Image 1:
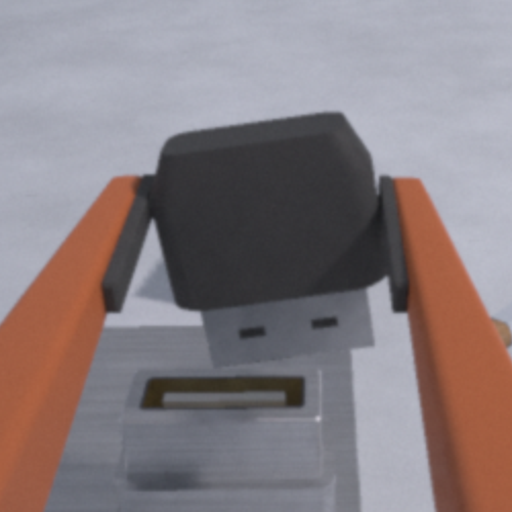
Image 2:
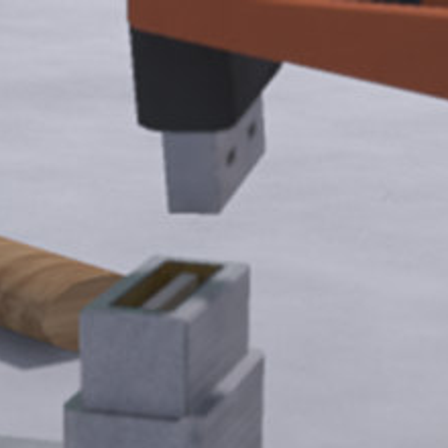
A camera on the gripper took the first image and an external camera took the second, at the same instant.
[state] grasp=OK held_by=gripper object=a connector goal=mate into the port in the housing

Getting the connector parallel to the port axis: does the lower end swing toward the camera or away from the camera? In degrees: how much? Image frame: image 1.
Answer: away, 3.6 deg

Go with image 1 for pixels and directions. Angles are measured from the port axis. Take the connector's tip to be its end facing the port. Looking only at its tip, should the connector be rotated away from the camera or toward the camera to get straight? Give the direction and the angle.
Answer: Away from the camera, 3.6°

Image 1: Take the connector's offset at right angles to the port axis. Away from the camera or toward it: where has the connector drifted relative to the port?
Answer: Toward it

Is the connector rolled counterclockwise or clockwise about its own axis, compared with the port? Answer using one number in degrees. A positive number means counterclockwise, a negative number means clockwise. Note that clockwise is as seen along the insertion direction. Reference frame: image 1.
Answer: 0.0

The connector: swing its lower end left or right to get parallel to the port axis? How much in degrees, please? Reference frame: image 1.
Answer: left, 8.1 deg

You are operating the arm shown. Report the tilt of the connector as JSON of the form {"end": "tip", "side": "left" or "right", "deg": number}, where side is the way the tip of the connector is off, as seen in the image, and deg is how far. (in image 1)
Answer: {"end": "tip", "side": "right", "deg": 8.1}
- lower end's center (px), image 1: (294, 346)
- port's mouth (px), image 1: (224, 392)
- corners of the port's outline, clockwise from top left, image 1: (150, 379), (302, 377), (301, 406), (141, 408)
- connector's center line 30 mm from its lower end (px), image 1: (256, 146)
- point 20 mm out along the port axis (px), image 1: (216, 277)
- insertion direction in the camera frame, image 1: [-0.01, 0.89, 0.46]
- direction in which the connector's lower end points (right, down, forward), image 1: [0.14, 0.90, 0.42]
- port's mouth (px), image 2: (168, 285)
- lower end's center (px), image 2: (218, 182)
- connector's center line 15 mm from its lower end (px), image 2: (210, 59)
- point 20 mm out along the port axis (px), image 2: (170, 114)
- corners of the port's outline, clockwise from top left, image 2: (110, 305), (168, 260), (222, 265), (169, 311)
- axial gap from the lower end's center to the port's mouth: 10 mm
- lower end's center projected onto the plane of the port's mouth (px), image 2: (217, 266)
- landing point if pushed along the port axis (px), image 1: (296, 404)

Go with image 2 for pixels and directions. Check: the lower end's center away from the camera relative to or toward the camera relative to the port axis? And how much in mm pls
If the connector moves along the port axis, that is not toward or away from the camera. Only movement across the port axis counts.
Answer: away, 10 mm

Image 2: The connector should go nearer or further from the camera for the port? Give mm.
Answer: Nearer, 10 mm.
